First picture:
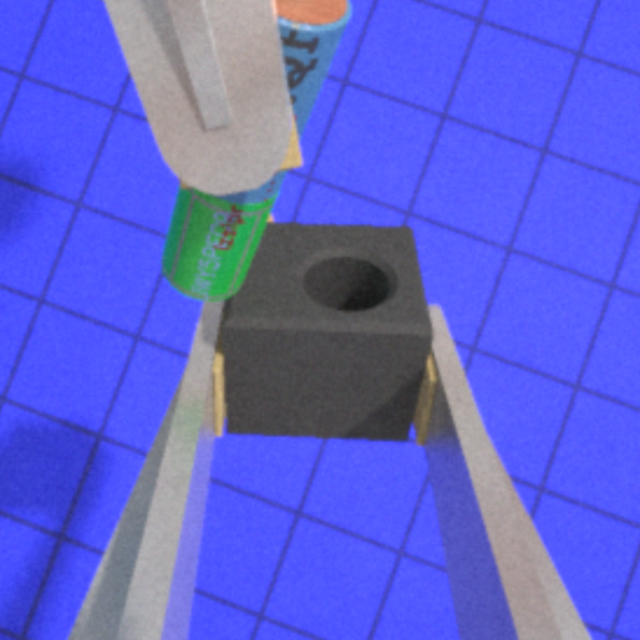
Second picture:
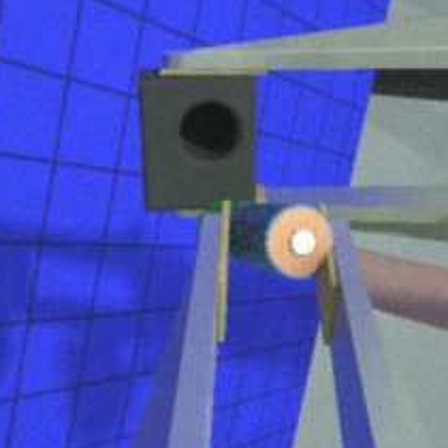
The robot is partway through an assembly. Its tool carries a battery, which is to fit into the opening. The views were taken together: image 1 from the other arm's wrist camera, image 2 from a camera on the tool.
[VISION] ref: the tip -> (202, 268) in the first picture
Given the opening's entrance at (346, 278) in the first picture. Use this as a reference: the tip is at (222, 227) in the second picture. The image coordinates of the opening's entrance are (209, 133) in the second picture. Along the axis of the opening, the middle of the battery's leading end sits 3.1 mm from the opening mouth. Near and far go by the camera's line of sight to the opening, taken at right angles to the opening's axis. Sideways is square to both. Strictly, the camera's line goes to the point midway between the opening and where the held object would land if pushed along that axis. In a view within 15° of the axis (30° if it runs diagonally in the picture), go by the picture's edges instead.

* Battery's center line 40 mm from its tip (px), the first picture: (268, 65)
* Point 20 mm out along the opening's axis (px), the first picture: (358, 176)
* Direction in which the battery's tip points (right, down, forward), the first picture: [-0.26, 0.55, 0.79]
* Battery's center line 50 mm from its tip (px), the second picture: (300, 241)
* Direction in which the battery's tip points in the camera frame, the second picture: [-0.28, -0.06, 0.96]
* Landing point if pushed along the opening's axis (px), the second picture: (221, 223)
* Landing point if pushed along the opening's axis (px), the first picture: (203, 283)
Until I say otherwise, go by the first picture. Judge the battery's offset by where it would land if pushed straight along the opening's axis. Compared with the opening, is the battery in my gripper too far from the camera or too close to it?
It's too close to the camera.
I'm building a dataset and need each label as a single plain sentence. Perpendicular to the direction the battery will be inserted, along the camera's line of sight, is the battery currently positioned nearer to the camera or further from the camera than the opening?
It is positioned nearer to the camera.
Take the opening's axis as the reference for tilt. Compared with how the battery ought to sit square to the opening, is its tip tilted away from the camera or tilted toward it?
Away from the camera
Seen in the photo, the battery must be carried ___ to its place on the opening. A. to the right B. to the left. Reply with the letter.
A
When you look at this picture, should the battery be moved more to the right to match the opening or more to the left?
right
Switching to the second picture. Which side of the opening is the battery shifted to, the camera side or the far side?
The far side, 24.0 mm.
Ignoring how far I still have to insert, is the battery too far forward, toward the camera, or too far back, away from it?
It's too far back.
